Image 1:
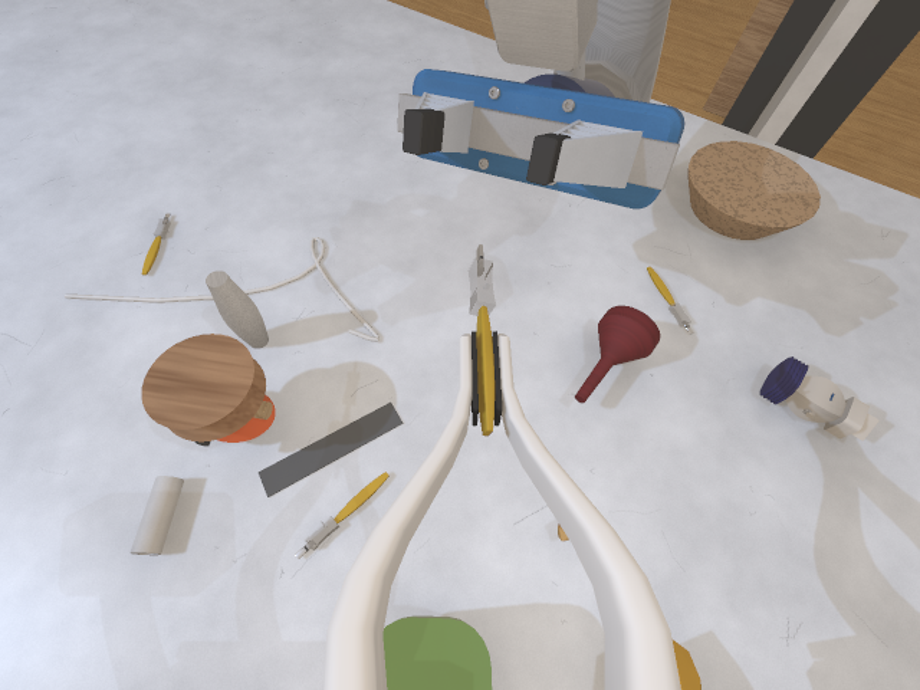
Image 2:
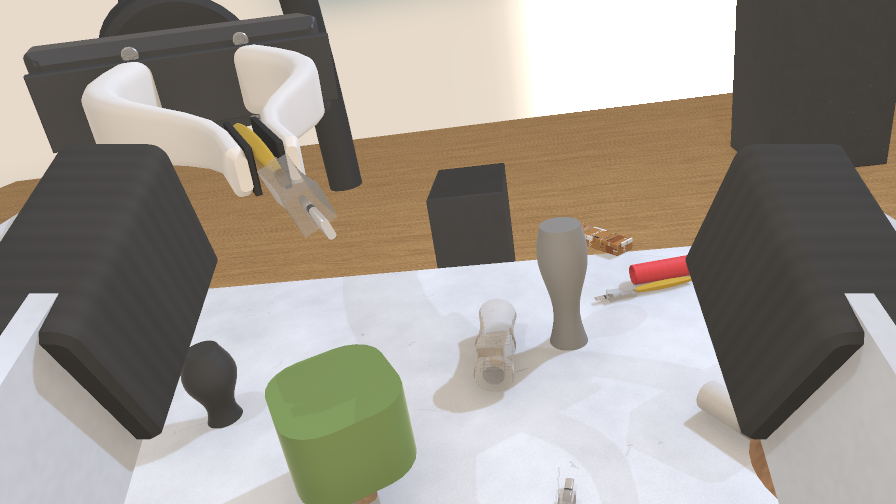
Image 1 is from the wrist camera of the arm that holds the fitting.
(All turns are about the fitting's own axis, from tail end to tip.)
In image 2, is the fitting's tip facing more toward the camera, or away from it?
Toward
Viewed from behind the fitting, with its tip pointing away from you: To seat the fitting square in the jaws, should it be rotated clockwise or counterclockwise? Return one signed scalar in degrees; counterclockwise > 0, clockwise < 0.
19
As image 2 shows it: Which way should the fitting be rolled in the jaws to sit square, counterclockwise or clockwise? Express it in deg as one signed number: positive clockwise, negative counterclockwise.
19
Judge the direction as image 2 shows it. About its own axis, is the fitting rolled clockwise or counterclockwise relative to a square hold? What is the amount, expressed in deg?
Counterclockwise, 19 deg
